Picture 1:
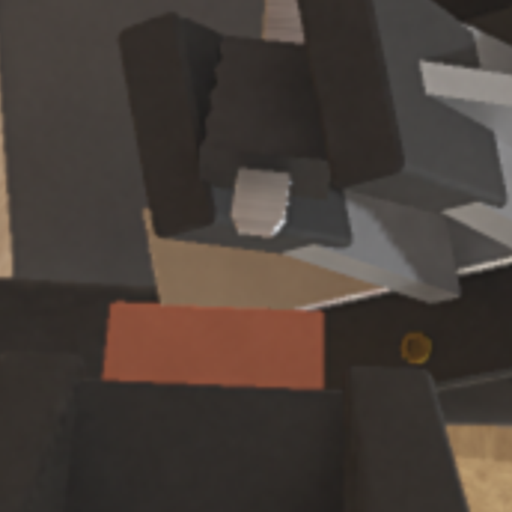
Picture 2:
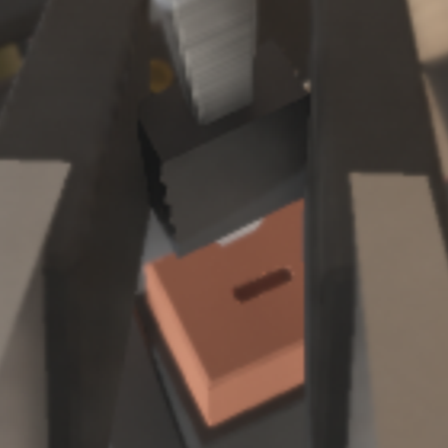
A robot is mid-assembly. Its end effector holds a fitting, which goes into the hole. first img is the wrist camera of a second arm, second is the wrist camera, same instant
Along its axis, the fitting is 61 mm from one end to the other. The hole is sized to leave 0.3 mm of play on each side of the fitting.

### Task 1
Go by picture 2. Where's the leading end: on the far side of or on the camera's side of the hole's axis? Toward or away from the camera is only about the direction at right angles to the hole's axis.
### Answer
Camera's side
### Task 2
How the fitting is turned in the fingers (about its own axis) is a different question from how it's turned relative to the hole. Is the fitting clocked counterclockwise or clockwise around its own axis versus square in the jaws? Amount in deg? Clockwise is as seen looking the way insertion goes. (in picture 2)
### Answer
Counterclockwise, 29°
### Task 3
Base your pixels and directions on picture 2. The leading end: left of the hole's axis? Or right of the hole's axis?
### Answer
Left
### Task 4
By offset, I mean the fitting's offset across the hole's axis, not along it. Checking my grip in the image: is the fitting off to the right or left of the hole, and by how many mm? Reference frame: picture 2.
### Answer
Left, 2.0 mm
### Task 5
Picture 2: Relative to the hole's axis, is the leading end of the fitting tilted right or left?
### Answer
Right
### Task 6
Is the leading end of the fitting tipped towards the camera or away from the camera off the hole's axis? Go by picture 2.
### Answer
Away
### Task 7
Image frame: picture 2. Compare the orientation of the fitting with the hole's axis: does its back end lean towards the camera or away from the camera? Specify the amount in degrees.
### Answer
Towards, 5°
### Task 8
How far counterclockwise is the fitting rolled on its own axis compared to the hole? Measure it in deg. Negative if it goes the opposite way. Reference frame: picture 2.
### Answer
0
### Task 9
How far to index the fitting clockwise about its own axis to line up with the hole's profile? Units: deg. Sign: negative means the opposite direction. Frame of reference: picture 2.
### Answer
0
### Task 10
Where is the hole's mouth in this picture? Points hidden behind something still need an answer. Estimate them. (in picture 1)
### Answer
[217, 344]
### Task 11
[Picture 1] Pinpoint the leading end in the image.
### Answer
[255, 233]
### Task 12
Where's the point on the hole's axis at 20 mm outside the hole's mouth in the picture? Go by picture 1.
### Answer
[229, 147]
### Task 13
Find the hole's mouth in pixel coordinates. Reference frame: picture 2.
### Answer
[263, 283]
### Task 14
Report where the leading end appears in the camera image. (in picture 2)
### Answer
[238, 233]
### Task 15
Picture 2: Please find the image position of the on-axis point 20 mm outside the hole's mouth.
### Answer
[266, 153]
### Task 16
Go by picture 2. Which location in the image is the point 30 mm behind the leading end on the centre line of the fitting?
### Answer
[208, 18]
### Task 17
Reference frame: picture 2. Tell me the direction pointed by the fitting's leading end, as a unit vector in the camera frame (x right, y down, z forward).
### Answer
[0.07, 0.60, 0.80]
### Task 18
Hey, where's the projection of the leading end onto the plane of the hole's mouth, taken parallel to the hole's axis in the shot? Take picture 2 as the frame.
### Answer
[238, 303]
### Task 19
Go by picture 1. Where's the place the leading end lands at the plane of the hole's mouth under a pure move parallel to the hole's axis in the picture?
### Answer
[250, 349]
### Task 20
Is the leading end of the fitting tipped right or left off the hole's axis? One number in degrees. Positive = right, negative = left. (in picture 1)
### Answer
-5
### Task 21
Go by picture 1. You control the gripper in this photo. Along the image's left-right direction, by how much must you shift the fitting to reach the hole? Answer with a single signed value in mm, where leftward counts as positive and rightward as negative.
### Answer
+2.6 mm
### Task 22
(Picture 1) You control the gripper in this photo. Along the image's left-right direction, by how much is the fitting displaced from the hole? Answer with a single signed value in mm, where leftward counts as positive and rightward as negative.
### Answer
-2.6 mm
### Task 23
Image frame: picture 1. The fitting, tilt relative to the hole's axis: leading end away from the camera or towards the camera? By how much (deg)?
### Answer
Towards, 2°
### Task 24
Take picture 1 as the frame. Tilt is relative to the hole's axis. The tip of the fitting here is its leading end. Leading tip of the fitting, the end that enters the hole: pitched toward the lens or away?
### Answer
Toward the lens
